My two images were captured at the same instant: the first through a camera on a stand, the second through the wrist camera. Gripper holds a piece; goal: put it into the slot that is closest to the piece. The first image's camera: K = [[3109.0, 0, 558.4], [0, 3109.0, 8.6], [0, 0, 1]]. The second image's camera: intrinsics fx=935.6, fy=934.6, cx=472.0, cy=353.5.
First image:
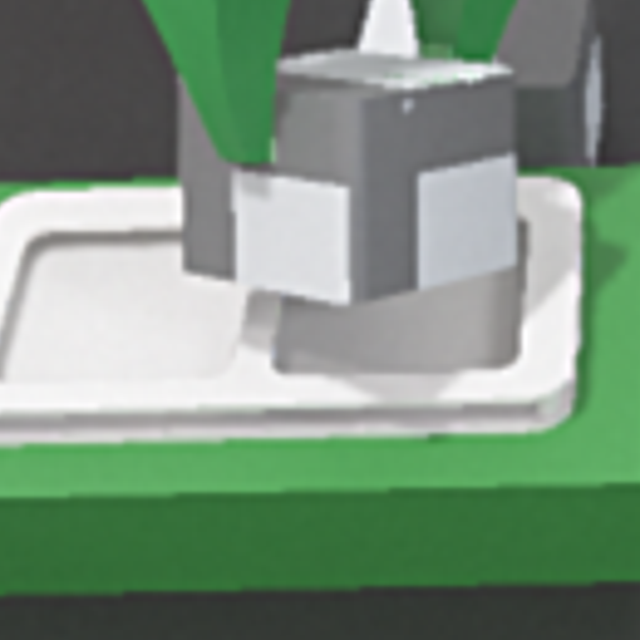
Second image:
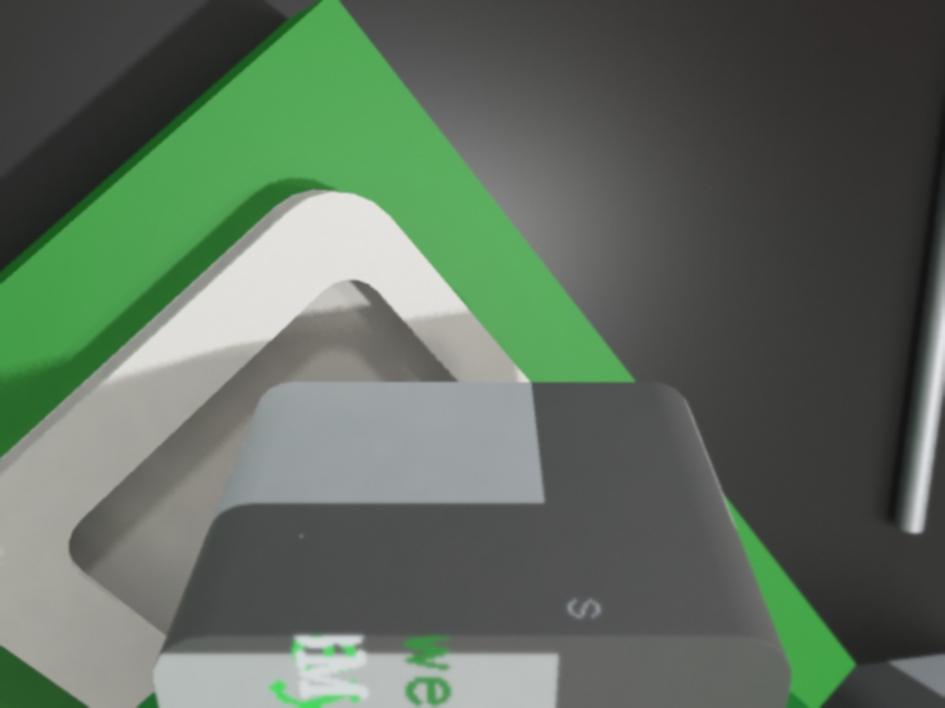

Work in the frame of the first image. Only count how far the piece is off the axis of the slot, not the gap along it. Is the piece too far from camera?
No
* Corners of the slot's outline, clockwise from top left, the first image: [293, 219], [531, 212], [520, 371], [266, 377]
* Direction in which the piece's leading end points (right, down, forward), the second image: [0.00, -0.47, 0.88]
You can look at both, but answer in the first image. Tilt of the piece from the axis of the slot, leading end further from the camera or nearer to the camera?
Nearer
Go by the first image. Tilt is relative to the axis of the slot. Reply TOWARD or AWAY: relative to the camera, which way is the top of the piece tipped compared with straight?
AWAY
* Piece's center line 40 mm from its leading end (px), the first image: [347, 83]
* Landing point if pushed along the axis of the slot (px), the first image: [357, 325]
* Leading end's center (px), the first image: [350, 267]
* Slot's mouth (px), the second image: [339, 527]
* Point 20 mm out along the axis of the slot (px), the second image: [381, 584]
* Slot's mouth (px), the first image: [403, 292]
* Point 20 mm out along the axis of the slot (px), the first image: [394, 221]
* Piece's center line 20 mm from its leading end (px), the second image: [472, 668]
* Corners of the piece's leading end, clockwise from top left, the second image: [251, 381], [693, 381], [653, 696], [291, 696]
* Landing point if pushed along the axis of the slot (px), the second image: [430, 512]
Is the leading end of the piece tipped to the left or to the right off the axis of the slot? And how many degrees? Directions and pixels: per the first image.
Left, 6°
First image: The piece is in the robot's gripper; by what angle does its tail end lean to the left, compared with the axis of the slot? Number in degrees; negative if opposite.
-6
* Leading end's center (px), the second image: [472, 554]
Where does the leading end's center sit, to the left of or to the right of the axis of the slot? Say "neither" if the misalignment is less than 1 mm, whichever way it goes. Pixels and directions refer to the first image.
Left
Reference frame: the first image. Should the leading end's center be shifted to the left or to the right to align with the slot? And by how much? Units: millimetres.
Right, 11 mm
